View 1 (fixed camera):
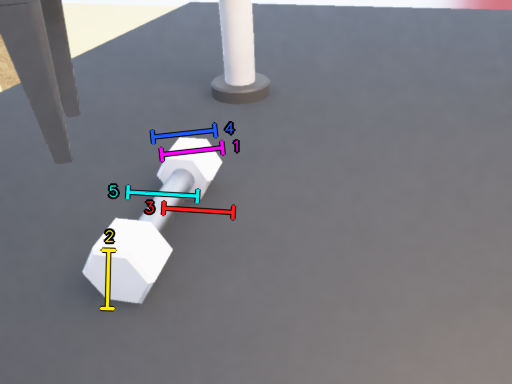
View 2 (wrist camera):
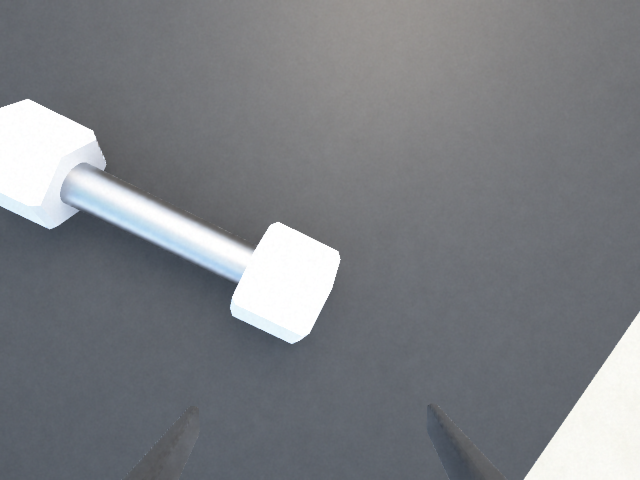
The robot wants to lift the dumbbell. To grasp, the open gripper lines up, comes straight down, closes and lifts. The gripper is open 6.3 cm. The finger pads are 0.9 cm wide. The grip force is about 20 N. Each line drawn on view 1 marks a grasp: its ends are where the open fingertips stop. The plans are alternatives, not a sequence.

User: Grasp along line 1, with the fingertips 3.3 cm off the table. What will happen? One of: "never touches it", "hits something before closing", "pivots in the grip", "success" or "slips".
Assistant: slips

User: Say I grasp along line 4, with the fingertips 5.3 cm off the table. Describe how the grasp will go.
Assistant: The fingers miss it, and close on air.
